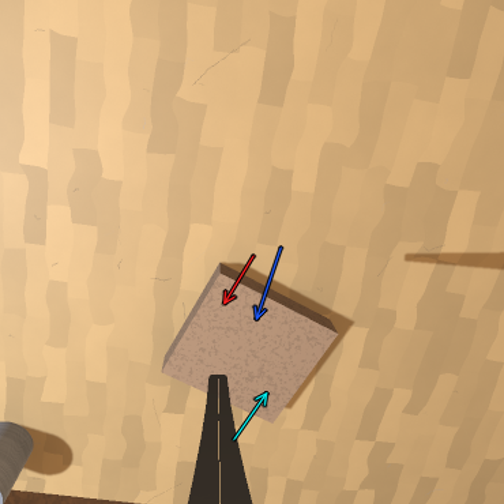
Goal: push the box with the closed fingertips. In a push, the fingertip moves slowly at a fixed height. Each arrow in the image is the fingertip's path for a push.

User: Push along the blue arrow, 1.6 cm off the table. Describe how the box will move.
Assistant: It slides along with almost no turn.
